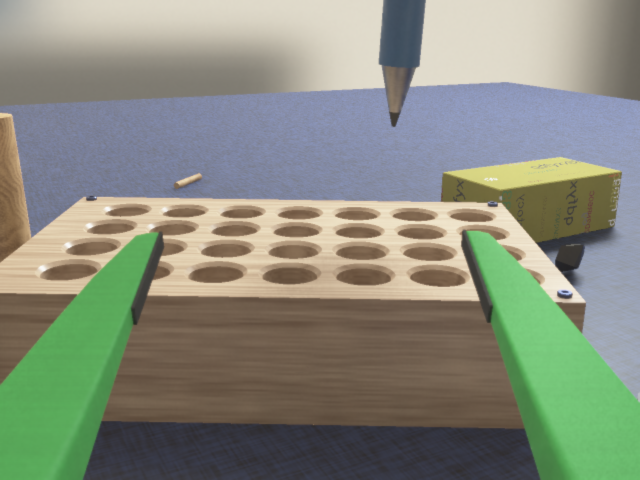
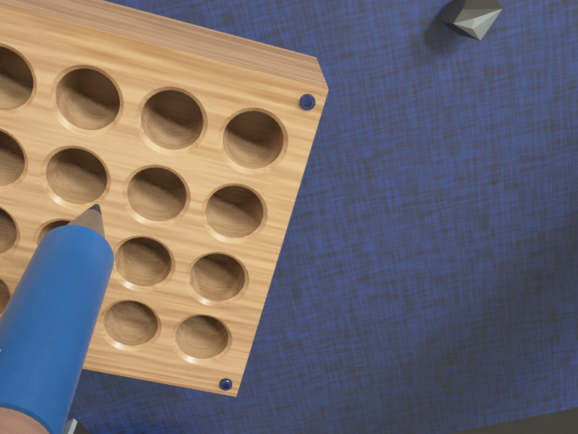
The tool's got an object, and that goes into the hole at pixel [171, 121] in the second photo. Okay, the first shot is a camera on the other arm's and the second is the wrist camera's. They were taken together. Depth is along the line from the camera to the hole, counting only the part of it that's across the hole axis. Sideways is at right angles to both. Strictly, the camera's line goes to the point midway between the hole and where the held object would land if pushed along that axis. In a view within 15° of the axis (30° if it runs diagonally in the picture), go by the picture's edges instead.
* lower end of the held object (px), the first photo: (393, 126)
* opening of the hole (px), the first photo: (413, 214)
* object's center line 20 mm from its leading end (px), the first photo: (397, 79)
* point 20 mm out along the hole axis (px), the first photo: (416, 172)
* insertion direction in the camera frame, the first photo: [-0.01, 0.95, 0.30]
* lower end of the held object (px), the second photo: (96, 206)
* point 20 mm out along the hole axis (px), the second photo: (163, 142)
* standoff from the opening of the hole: 43 mm
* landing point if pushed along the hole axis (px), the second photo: (125, 151)
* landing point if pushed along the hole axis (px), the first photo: (389, 222)
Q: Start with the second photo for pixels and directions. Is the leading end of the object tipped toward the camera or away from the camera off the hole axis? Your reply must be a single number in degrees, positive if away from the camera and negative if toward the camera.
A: -1
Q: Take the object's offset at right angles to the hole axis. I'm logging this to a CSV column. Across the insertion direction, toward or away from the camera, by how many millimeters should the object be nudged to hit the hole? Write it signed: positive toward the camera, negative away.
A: 16
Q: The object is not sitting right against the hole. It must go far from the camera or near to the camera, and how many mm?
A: Near to the camera, by 16 mm.
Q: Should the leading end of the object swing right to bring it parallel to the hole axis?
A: yes
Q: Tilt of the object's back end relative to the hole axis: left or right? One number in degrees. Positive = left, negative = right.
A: -3
